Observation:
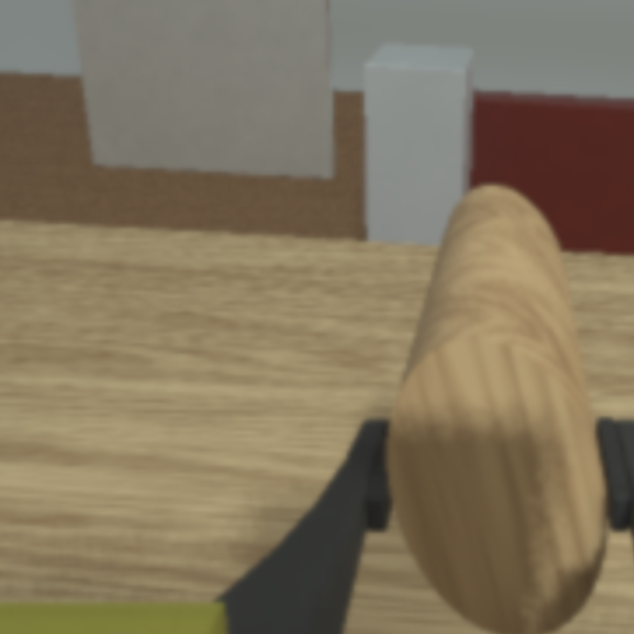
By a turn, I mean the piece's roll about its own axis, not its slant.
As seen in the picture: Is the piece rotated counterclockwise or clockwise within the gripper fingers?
Counterclockwise
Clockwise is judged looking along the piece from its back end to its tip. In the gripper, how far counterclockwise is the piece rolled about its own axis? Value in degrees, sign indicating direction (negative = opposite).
13.0
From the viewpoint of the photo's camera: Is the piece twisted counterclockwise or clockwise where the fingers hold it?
Counterclockwise
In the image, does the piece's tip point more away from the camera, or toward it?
Away
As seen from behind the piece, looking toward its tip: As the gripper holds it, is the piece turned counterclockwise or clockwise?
Counterclockwise
